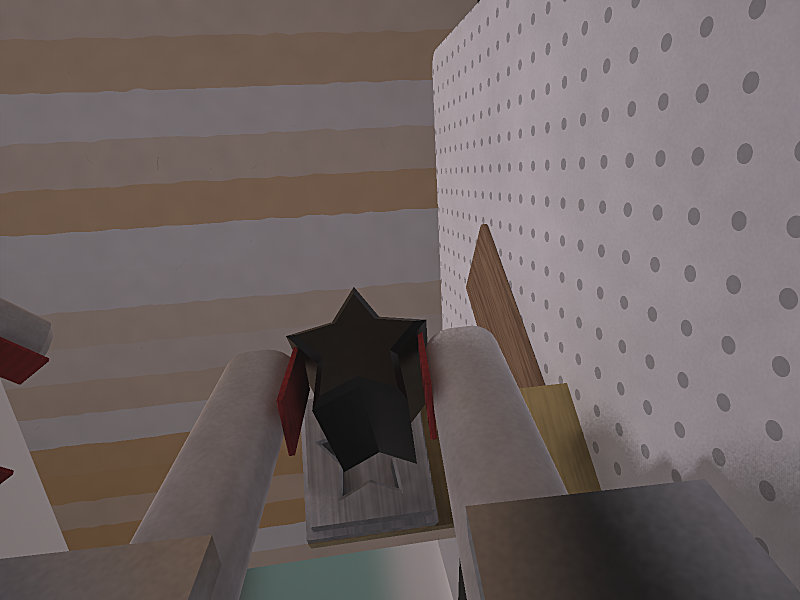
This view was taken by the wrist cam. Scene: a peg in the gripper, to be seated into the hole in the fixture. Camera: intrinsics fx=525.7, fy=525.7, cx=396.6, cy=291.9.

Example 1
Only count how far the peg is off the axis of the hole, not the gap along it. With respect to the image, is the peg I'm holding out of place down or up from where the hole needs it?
down

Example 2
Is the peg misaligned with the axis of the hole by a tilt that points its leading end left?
No

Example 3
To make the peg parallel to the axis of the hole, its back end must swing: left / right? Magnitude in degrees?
8 degrees right

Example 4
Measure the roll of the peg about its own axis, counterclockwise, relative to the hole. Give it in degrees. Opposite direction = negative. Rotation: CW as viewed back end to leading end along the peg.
-3

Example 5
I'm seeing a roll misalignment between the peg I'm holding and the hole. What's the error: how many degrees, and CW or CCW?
3° CW

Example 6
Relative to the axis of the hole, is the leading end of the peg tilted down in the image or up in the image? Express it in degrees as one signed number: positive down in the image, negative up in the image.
5

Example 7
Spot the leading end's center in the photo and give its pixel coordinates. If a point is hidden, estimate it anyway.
(377, 422)

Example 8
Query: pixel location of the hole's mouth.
(366, 452)

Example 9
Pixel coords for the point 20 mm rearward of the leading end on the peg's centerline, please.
(366, 382)

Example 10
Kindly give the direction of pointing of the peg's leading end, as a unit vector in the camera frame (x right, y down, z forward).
[0.08, 0.58, 0.81]

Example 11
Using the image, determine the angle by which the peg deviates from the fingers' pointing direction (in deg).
57

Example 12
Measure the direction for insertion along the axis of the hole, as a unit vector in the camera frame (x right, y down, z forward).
[-0.07, 0.51, 0.86]

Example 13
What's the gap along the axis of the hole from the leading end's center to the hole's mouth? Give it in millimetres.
Hard to tell from nearly end-on: probably 36 to 53 mm. A side view would help.
